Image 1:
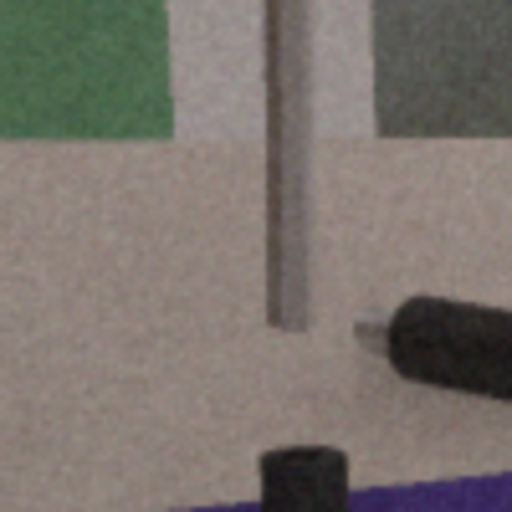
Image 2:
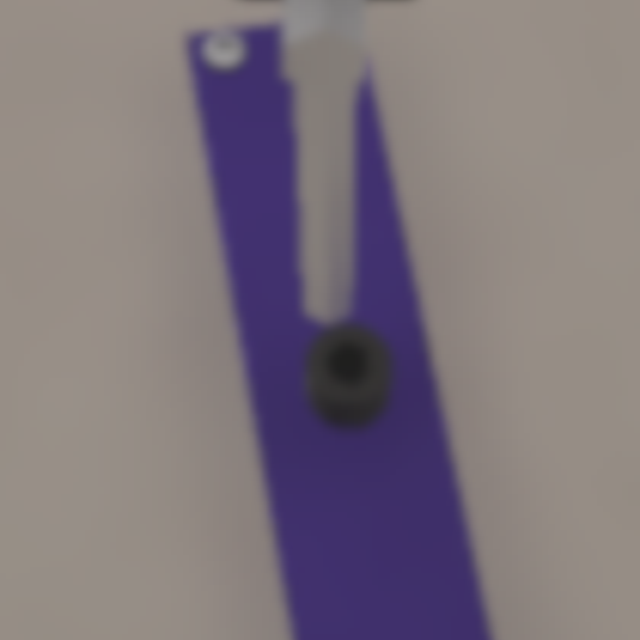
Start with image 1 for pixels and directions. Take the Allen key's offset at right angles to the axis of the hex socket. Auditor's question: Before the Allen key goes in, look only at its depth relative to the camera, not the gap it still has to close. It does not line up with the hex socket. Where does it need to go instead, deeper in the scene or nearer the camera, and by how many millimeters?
Nearer the camera, 3 mm
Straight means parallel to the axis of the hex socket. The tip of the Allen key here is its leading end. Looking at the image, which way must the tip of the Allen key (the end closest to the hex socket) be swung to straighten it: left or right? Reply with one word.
right
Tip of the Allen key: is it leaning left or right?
Left.
